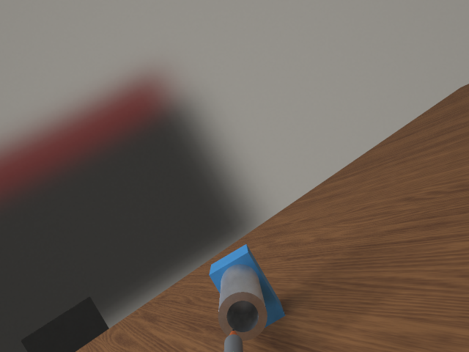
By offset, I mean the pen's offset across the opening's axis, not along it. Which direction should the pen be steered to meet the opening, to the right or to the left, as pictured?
It should be steered to the right.
